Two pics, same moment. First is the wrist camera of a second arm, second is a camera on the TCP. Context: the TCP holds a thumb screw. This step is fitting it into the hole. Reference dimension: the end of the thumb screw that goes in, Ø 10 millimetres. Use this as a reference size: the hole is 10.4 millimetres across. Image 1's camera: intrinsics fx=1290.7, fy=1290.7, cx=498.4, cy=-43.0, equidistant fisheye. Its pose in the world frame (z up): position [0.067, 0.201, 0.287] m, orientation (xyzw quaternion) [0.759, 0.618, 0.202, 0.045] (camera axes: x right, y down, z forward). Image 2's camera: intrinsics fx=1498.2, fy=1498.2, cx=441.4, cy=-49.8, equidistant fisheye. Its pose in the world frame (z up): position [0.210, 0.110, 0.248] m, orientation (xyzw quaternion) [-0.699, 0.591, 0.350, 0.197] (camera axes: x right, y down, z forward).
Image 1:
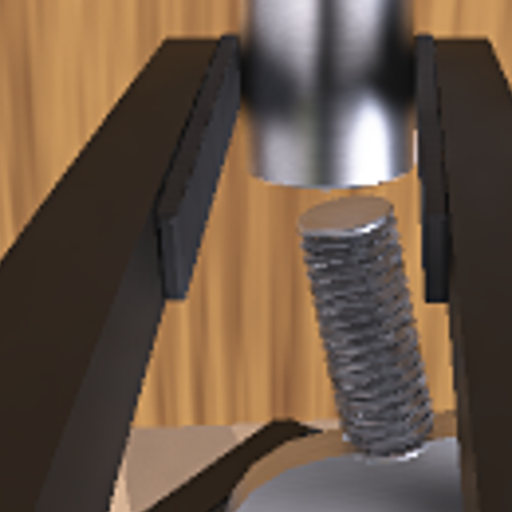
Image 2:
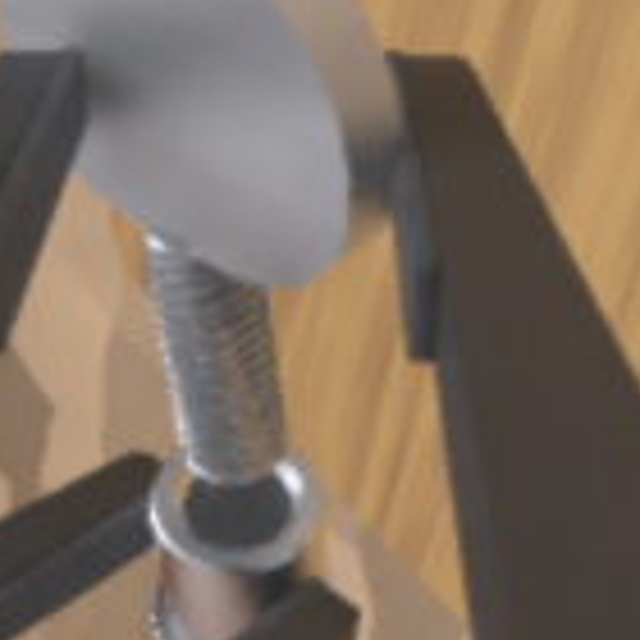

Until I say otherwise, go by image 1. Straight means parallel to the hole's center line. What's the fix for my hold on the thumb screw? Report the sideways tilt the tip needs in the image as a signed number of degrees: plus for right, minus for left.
9°

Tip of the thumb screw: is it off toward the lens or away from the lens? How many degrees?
Toward the lens, 3°

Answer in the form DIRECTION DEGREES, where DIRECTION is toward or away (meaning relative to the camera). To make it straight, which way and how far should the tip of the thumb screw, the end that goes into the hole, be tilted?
away 3

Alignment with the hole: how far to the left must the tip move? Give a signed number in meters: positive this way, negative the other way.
0.001

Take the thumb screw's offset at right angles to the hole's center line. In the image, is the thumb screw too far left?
No
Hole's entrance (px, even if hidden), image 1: (329, 166)
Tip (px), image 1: (344, 212)
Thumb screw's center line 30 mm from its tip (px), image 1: (398, 471)
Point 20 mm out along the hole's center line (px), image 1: (335, 359)
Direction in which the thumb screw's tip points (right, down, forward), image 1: [-0.15, -0.97, -0.18]
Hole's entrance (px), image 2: (237, 498)
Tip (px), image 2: (236, 449)
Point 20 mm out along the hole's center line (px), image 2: (225, 358)
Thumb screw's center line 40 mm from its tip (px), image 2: (178, 68)
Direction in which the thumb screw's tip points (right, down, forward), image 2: [0.04, 0.91, 0.41]
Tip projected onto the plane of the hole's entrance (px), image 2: (239, 481)
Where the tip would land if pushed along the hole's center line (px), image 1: (343, 162)

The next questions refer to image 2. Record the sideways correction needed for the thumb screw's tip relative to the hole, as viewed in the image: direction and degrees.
Left, 3°
